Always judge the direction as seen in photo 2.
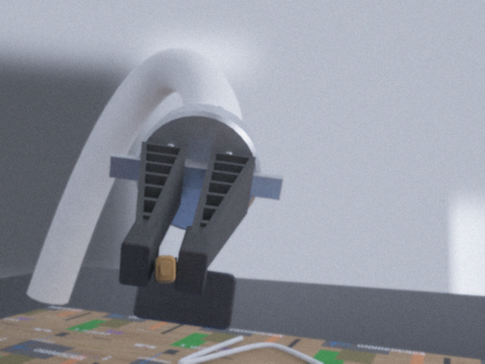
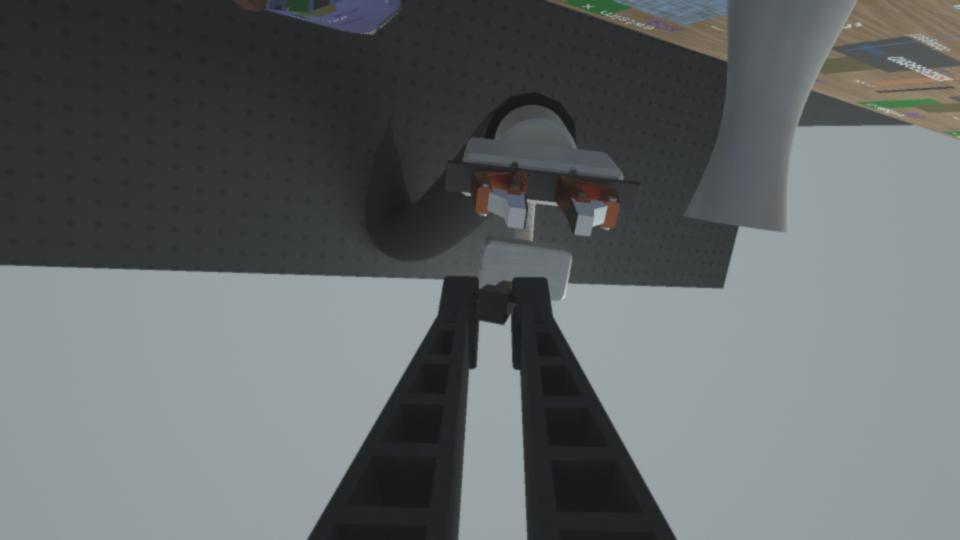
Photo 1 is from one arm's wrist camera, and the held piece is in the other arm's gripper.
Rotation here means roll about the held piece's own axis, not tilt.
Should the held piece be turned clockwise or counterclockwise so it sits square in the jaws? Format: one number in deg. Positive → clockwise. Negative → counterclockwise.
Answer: -9
